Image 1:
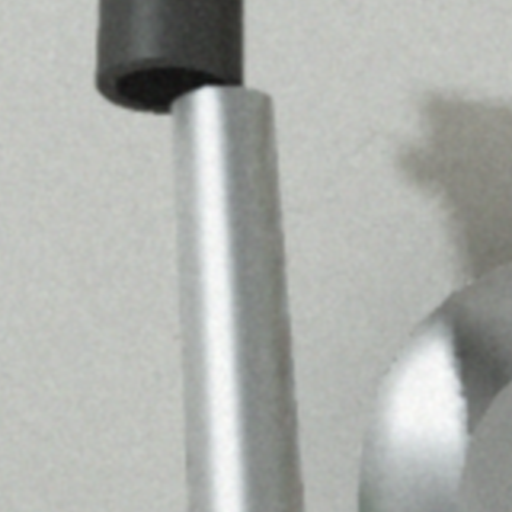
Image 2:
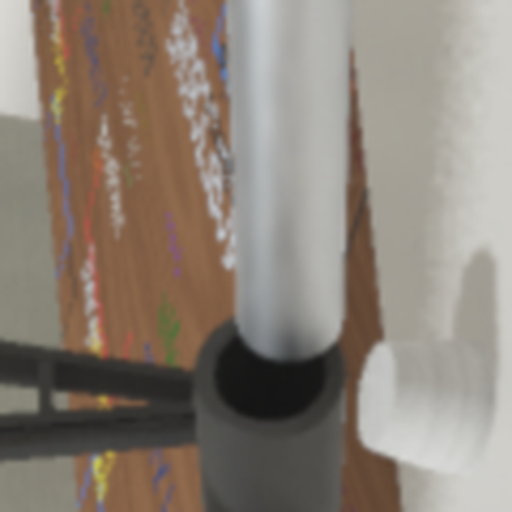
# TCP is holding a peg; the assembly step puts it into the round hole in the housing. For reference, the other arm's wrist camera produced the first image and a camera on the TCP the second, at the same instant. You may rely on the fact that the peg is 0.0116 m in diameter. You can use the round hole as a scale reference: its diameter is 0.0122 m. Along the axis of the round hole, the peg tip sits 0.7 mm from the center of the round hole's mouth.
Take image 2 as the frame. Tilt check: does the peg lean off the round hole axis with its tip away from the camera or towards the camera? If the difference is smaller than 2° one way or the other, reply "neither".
Towards

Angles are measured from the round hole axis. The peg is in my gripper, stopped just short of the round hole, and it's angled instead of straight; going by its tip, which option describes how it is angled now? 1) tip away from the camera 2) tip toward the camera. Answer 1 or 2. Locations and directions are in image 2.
2

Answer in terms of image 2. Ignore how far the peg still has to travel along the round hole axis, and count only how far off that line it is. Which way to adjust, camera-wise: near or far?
Near.

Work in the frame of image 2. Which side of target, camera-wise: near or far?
Far.
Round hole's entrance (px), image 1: [169, 89]
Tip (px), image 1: [222, 105]
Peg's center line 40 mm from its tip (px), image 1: [244, 483]
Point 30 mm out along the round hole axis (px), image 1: [166, 367]
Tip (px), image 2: [289, 318]
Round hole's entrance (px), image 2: [270, 370]
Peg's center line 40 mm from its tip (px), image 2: [289, 63]
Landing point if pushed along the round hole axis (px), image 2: [289, 321]
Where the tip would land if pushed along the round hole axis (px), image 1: [222, 99]

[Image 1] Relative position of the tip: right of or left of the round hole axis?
Right

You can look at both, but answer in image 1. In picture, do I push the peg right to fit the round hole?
No

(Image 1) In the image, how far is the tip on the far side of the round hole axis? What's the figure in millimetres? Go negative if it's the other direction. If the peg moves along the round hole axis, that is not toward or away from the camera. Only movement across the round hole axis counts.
+3.1
